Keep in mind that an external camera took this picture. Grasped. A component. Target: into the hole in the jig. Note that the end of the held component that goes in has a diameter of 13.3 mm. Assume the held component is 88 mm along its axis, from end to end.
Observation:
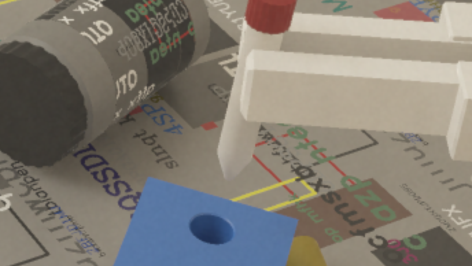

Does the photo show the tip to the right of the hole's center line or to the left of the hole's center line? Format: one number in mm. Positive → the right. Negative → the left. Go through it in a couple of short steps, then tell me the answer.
Tip at (228, 177), hole at (212, 228)
Gap along the axis ≈ 24.2 mm
Pushed straight in, it lands at (217, 223)
Its miss has a component of 4.2 px to the right
Scale that way ≈ 2.6 px/mm
Offset = 4.2 / 2.6 = 1.6 mm
Answer: 1.6

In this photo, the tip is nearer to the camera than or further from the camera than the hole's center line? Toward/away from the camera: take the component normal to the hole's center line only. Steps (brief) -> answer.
Tip at (228, 177), hole at (212, 228)
Gap along the axis ≈ 24.2 mm
Pushed straight in, it lands at (217, 223)
Its miss has a component of 5.6 px further from the camera
Scale that way ≈ 1.66 px/mm
Offset = 5.6 / 1.66 = 3.4 mm
Answer: Further

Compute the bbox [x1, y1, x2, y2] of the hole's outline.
[190, 213, 233, 243]

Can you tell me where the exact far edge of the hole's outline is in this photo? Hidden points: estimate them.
(215, 214)

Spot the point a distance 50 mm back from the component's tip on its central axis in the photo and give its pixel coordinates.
(253, 76)

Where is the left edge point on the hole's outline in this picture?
(190, 222)

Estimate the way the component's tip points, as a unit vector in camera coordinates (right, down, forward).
[-0.06, 0.79, 0.61]

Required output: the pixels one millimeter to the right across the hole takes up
2.6

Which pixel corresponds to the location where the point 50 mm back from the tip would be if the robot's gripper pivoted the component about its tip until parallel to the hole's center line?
(253, 76)
